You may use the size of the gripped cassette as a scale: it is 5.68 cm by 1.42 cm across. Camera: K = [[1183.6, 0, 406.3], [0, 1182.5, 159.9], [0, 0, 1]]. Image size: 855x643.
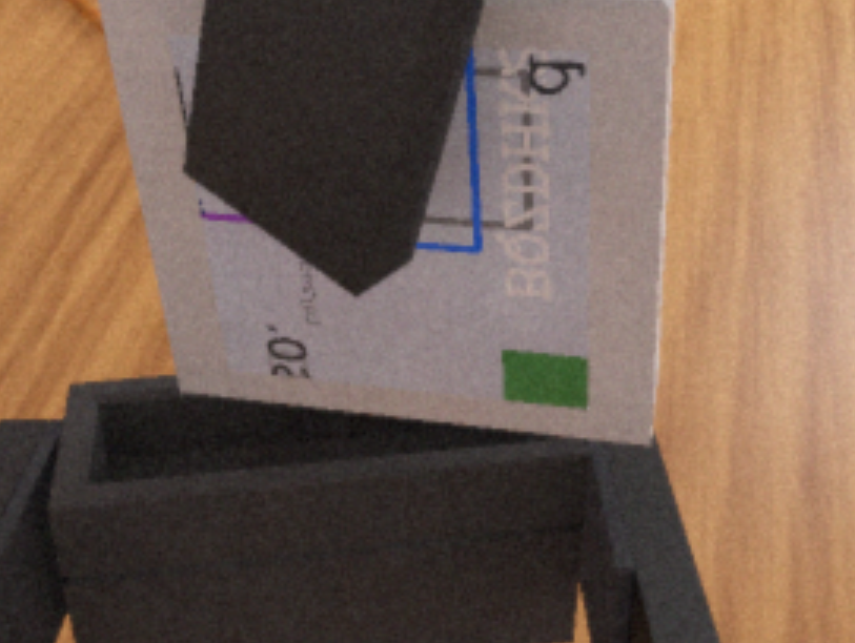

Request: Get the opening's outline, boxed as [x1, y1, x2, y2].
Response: [86, 361, 551, 479]
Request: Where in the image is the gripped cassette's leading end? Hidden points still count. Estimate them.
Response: x=418, y=382
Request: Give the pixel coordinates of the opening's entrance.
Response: x=320, y=416
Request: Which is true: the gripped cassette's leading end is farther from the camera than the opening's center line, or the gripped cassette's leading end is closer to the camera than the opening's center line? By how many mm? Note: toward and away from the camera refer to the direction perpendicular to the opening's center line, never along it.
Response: Closer, 4.6 mm
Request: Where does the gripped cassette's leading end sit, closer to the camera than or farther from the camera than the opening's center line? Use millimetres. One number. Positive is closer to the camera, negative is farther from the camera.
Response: 4.6
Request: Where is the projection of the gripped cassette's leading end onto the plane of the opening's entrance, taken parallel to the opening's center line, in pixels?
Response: x=418, y=438
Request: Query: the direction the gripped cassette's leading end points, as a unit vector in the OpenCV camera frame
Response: [0.07, 0.87, 0.49]
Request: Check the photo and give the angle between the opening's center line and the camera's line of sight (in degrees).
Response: 49°
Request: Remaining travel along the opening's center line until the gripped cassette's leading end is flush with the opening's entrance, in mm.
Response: 8.9 mm
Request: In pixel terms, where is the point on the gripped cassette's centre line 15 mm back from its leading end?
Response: x=410, y=282
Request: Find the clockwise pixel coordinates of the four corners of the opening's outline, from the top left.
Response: x=97, y=399, x=525, y=361, x=551, y=434, x=86, y=479
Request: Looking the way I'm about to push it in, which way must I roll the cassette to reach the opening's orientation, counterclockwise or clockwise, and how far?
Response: Counterclockwise, 22°.
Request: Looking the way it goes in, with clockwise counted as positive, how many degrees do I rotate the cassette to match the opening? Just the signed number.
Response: -22
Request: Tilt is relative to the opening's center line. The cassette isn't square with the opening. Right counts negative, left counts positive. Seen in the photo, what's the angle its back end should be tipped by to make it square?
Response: -4°
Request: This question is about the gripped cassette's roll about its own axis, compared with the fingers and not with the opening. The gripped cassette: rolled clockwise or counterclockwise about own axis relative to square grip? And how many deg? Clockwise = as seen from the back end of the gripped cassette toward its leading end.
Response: Counterclockwise, 24°
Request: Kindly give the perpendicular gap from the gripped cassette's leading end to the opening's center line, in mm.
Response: 13.3 mm
